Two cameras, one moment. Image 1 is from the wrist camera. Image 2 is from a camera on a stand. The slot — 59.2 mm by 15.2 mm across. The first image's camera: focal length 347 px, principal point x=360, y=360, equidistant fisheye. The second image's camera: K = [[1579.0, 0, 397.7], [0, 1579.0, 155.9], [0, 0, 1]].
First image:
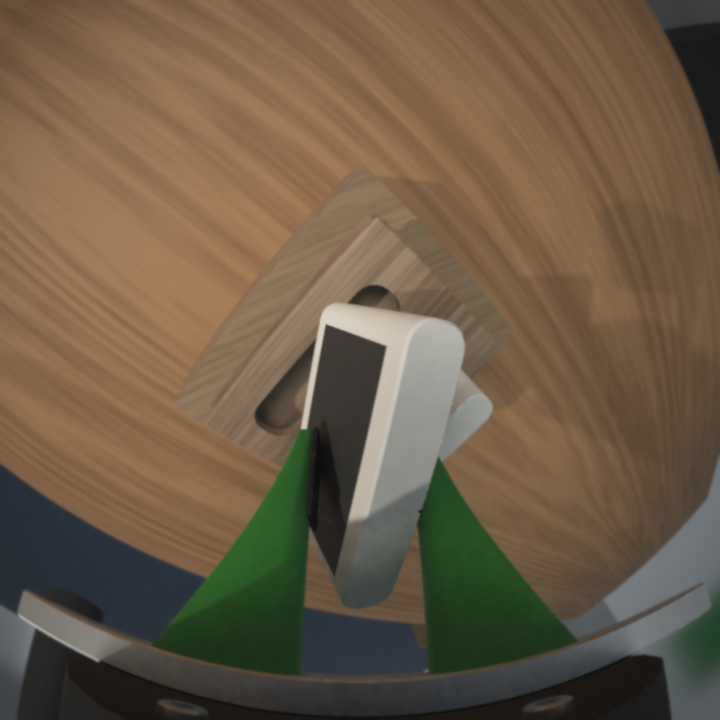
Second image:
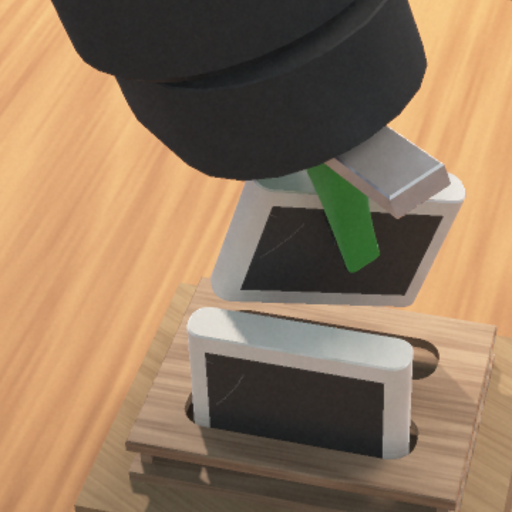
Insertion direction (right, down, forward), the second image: [-0.02, 0.79, 0.62]
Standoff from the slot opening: 19.2 mm
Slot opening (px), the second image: x=327, y=344
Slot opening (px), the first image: x=323, y=366
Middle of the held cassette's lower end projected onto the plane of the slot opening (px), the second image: x=315, y=342
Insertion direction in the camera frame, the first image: [-0.20, -0.44, 0.88]
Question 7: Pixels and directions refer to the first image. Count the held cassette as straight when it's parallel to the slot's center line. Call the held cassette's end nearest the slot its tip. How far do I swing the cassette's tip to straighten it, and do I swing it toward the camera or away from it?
11°, toward the camera
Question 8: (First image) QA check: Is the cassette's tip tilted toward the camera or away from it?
The tip is tilted 11° away from the camera.
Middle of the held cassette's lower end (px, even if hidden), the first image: x=324, y=411
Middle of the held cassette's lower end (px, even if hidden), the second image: x=314, y=289
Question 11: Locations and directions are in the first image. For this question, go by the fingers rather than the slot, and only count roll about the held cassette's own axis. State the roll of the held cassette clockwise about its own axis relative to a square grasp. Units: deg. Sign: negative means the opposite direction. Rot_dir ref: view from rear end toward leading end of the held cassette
13
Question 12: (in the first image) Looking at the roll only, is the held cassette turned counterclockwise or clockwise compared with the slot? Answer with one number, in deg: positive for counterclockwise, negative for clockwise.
27
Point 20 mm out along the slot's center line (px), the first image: x=331, y=403
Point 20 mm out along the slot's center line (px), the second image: x=327, y=288
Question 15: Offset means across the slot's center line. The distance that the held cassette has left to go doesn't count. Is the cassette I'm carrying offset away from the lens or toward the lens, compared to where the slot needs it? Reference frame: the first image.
It's offset away from the lens.
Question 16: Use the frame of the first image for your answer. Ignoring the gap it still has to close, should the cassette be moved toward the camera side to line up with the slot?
Yes
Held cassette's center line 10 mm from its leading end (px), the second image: x=325, y=263
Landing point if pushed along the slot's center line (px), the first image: x=317, y=375
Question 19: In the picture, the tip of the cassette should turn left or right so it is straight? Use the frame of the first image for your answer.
right
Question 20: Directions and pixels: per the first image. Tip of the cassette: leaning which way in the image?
Left
